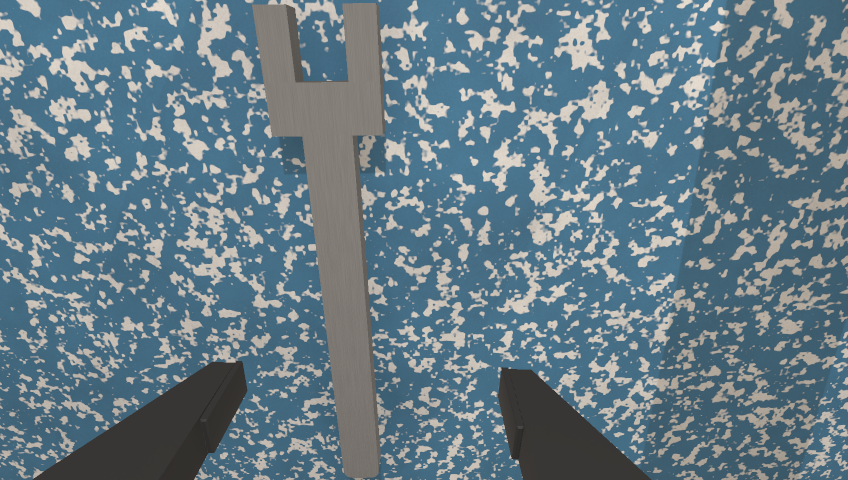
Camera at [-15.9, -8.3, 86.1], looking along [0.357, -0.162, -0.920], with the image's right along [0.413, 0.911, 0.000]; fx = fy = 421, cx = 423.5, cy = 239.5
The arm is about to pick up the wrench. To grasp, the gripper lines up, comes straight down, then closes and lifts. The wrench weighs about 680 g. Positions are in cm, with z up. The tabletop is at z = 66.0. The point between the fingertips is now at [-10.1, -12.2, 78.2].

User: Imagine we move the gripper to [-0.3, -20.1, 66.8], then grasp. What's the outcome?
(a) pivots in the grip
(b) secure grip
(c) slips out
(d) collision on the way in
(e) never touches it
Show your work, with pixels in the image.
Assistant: Open fingertips: [301, 405] and [401, 408]
Their height above the table: 0.8 cm
Way in: clear.
The fingers overlap it by 0.5 cm from their tips.
Width at the pads: 2.1 cm
Once gripped, the pads press on it head-on.
Weight: about 680 g
Center of mass: [343, 270], 9.2 cm horizontally from the middle of where it's gripped
That's more twist than the pads can resist.
Answer: a

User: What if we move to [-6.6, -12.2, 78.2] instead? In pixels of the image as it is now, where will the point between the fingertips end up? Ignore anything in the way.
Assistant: [433, 474]

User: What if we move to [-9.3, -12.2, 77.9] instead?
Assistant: [389, 393]

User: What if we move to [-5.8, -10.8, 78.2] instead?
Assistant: [493, 476]

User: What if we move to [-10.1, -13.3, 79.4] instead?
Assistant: [321, 434]
